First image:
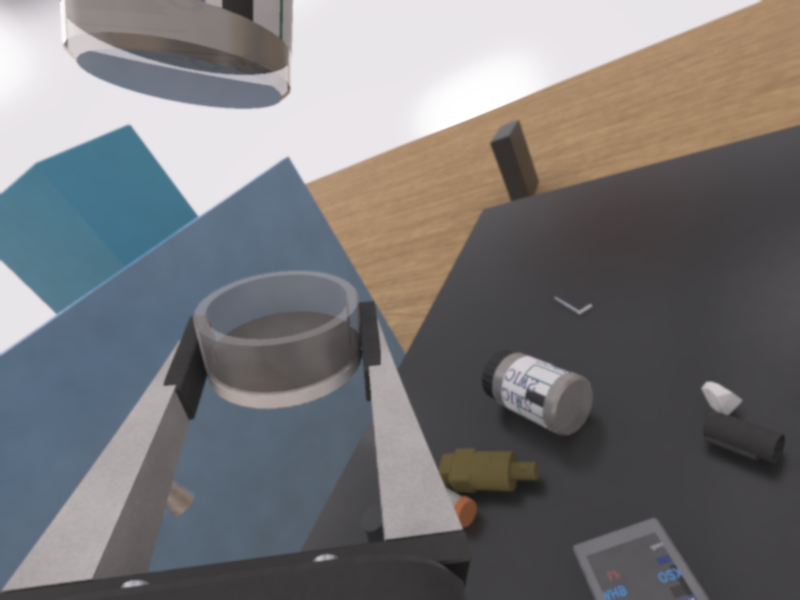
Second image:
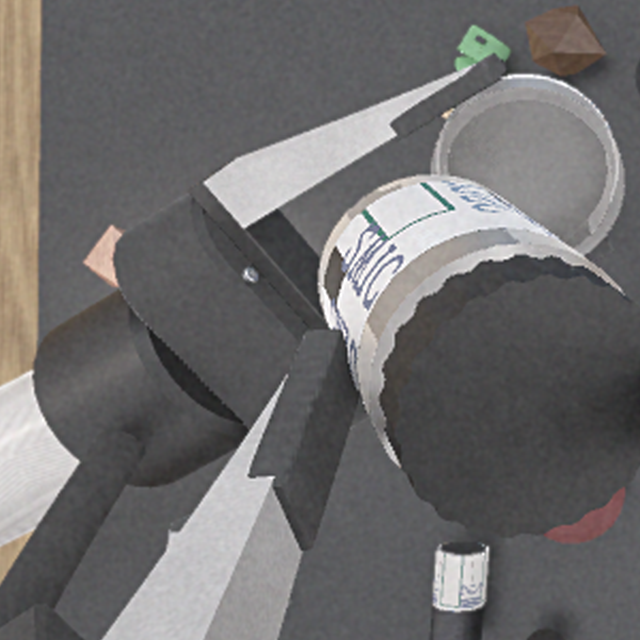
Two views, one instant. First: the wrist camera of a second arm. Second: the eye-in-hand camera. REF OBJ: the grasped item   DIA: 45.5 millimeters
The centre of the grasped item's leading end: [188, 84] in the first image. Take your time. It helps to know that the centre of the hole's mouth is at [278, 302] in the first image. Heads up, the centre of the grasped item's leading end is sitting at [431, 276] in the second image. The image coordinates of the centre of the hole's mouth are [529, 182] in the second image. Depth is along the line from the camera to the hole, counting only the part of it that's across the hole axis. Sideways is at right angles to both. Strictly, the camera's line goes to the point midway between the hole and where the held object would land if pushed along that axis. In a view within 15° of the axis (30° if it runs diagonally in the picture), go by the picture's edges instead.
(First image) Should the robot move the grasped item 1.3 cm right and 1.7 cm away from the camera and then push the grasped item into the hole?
No. Swing the grasped item's tail end 10.4° left and 14.6° towards the camera, pivoting on its leading end. Then make that move, and slide it straight in.
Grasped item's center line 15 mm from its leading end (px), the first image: [187, 13]
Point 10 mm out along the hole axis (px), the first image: [274, 275]
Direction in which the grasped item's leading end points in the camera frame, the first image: [-0.07, 0.98, 0.17]
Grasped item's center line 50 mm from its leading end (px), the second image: [497, 355]
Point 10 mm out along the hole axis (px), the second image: [529, 191]
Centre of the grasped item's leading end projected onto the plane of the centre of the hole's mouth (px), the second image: [452, 193]
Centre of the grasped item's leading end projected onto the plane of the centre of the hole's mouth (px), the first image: [240, 334]
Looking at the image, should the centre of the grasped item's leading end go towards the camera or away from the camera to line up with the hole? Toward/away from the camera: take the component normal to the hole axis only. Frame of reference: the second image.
Towards
